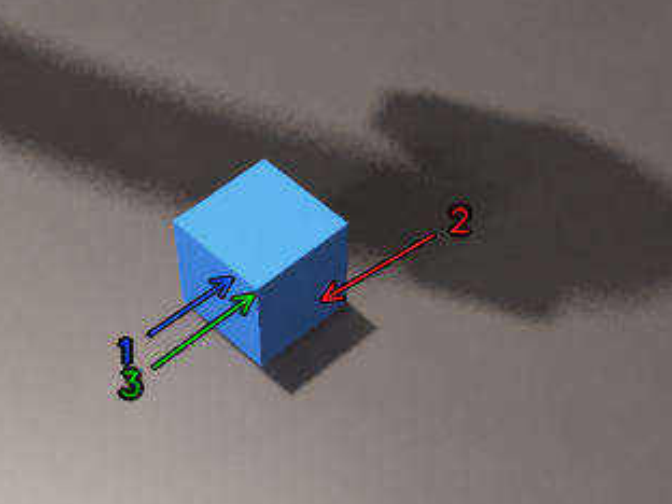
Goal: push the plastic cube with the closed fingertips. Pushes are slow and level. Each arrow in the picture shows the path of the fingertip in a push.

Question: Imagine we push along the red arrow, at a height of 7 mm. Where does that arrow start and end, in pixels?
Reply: From (433, 235) to (323, 299)

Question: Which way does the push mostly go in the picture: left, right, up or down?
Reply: left

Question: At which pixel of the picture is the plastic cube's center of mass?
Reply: (262, 262)

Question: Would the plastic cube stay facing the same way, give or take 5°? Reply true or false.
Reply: false
